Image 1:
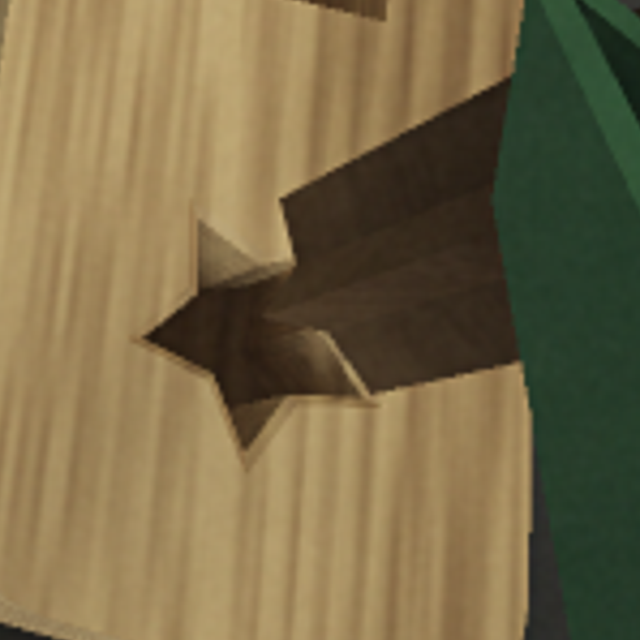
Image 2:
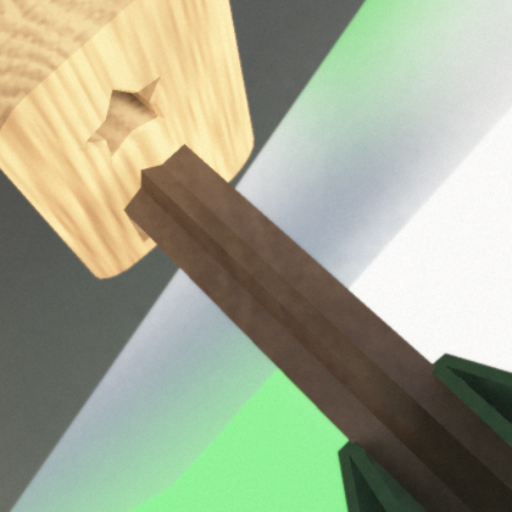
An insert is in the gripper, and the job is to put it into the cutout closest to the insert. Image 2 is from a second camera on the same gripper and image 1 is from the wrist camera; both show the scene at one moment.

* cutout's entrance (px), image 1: [257, 328]
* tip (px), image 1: [351, 284]
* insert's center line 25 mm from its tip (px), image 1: [493, 232]
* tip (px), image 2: [158, 180]
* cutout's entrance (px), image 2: [128, 119]
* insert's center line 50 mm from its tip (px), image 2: [419, 428]
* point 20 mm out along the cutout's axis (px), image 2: [212, 197]
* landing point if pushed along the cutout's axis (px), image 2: [117, 140]
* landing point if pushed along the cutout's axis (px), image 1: [302, 301]

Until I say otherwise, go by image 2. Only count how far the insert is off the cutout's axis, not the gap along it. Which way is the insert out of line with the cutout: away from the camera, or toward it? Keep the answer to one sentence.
It is out of line away from the camera.

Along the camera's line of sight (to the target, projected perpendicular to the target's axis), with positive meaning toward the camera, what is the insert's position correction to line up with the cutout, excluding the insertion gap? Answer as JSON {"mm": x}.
{"mm": 2}

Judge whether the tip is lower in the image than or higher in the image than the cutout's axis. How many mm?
lower, 4 mm

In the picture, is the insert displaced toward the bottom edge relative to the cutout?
Yes

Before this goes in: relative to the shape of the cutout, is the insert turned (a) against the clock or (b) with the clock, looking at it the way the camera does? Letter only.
a

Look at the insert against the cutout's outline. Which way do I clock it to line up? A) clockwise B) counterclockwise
A

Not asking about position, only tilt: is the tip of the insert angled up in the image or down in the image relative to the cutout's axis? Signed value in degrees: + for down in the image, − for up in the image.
0
